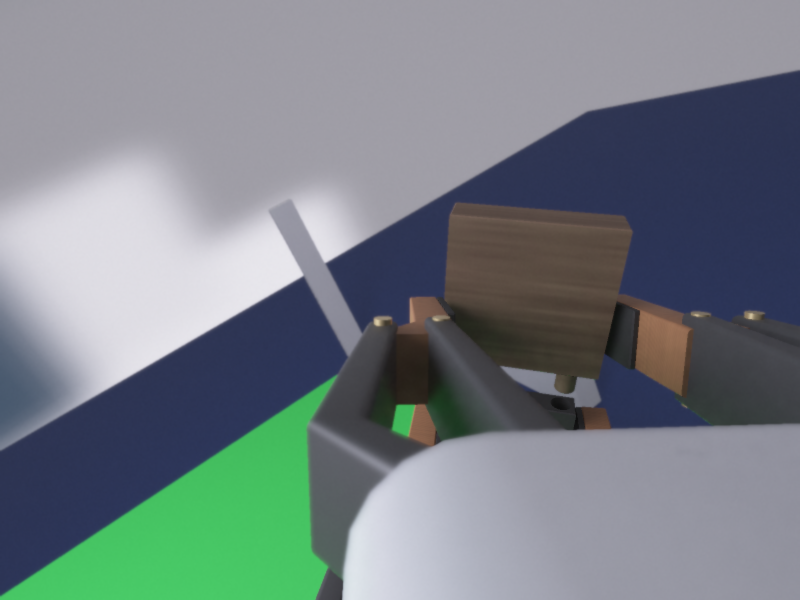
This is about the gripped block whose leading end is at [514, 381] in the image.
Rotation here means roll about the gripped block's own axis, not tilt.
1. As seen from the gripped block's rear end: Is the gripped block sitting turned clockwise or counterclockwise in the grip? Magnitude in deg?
Clockwise, 17°

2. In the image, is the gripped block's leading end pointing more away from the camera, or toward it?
Away
